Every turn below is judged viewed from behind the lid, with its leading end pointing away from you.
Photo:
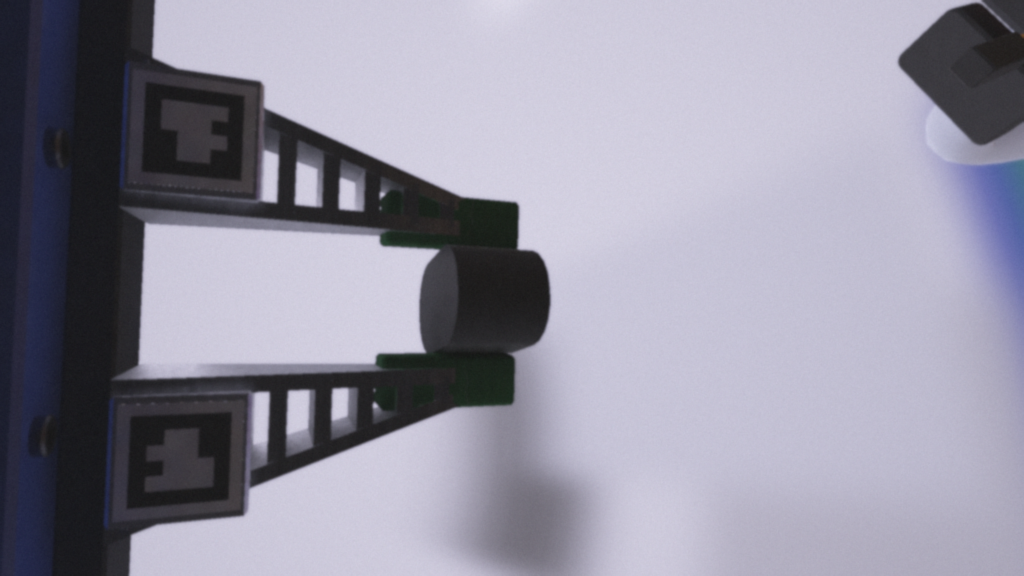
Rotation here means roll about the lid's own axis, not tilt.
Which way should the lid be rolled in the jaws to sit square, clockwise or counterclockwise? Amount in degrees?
Clockwise, 12.7°

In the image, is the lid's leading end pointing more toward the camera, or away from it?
Away

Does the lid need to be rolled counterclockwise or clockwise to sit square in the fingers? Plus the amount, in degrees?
Clockwise, 12.7°
